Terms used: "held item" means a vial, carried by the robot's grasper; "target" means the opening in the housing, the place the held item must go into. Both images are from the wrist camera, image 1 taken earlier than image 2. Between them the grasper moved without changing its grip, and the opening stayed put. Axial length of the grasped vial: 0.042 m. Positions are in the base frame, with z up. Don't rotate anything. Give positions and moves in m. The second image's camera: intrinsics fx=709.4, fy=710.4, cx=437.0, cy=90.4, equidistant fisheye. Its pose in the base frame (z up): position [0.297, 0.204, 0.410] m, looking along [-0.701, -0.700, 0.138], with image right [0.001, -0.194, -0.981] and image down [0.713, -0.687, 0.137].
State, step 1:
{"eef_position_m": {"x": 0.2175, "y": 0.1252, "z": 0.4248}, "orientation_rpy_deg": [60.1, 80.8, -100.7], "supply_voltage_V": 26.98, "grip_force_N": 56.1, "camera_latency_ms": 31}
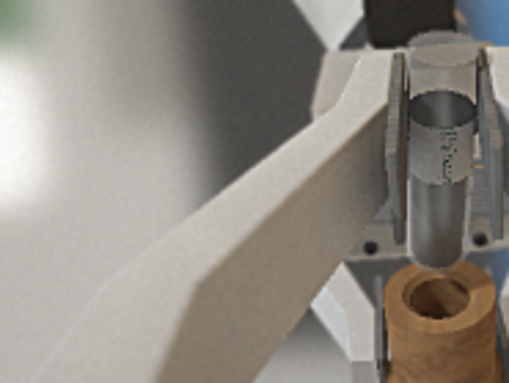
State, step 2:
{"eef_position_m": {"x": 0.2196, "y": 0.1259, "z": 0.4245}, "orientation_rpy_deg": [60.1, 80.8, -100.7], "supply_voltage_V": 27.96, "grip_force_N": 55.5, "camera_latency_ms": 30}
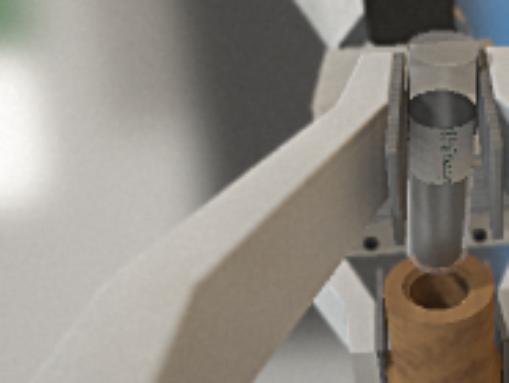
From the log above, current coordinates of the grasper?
{"x": 0.2196, "y": 0.1259, "z": 0.4245}
